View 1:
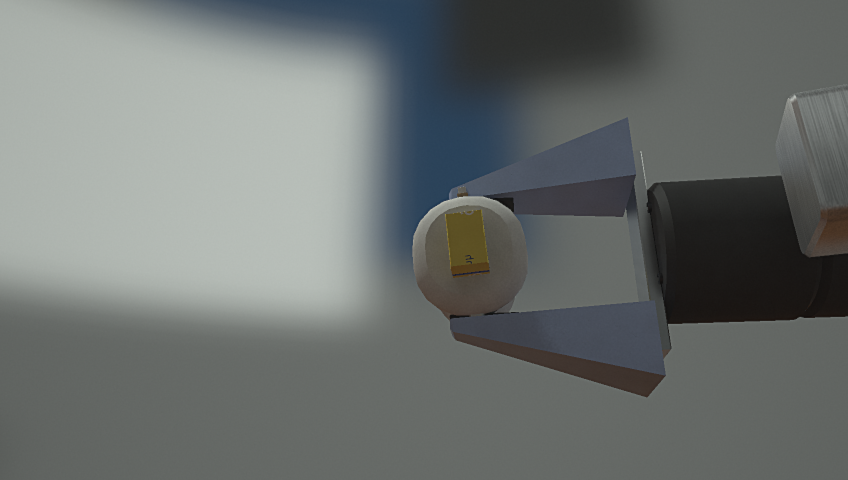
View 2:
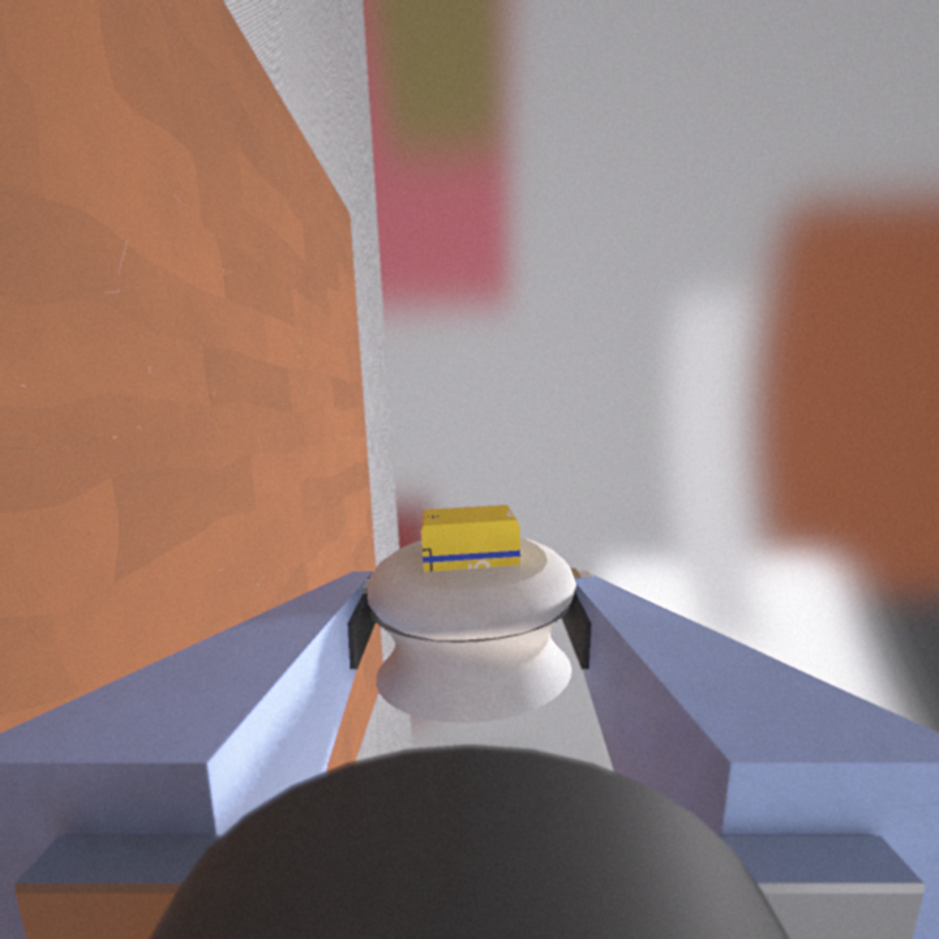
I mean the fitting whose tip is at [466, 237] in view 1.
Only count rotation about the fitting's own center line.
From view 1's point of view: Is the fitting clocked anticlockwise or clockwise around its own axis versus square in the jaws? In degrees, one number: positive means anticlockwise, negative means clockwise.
5
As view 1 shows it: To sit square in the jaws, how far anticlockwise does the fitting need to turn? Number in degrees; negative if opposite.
-5
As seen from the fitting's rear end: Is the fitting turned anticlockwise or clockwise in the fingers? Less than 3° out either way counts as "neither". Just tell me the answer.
Clockwise
